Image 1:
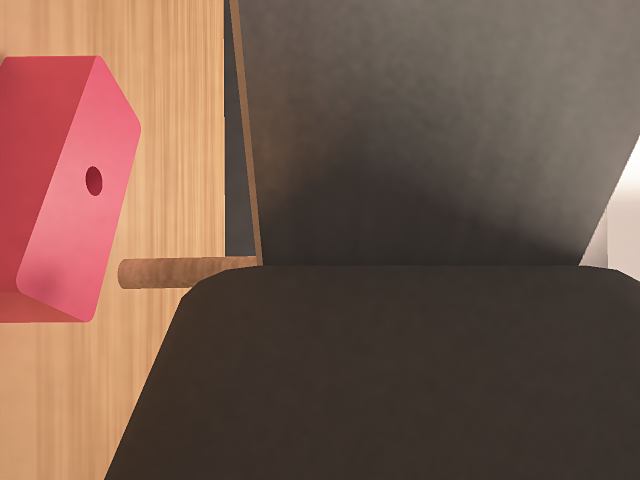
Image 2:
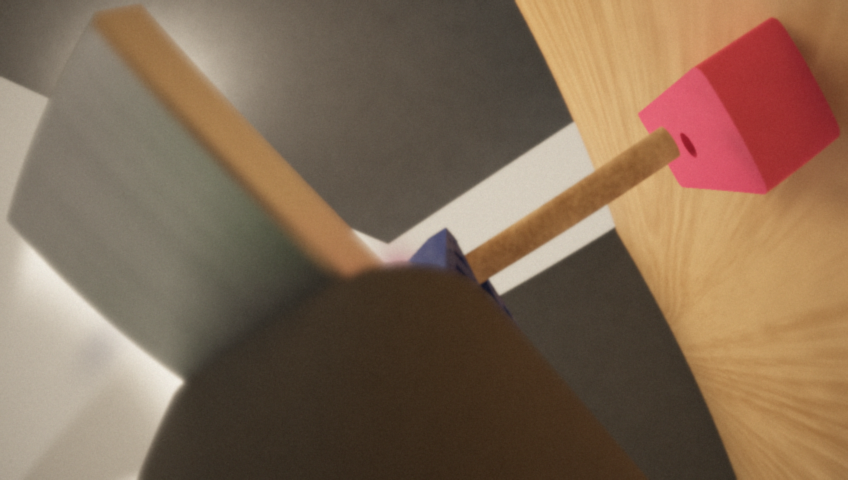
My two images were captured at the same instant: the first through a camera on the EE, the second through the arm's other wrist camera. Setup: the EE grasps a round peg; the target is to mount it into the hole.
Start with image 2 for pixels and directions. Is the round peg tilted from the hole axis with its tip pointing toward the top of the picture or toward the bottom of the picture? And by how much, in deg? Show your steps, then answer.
Tip at [670, 141]
30 mm back along its center line: [540, 226]
If it were straight, that would be at [539, 225]
The difference has a component of 2.1 px toward the bottom of the picture
At about 5.29 px/mm, that's 2.1 / 5.29 = 0.4 mm
Its back end leans asin(0.4 / 30) = 1° that way, so its tip points toward the top of the picture
Answer: up, 1°
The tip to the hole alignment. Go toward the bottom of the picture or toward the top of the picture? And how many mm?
down, 2.7 mm
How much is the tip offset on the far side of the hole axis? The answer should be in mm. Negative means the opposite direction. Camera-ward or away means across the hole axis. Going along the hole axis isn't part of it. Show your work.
Image 2: tip at [670, 141], hole at [688, 145]
Image 1: tip at [125, 273], hole at [94, 181]
Let g be the gap along the axis, d the offset away from image 2's camera, and s the offset downward in image 2
s ≈ -2.7 mm
In image 2 it looks 2.7 mm out along the axis: 0.95 g + 0.3 d = 2.7
In image 1 it looks 20.1 mm across the axis (down is positive): -0.87 d - 0.5 s = 20.1
Solving: g = 9.6 mm, d = -21.6 mm
Answer: -21.6
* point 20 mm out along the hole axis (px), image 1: [180, 180]
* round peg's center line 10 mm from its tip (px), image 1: [170, 272]
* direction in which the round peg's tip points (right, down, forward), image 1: [-1.00, 0.02, 0.01]
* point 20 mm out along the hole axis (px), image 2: [622, 188]
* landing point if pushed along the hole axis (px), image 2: [708, 116]
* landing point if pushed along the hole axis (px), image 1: [80, 274]
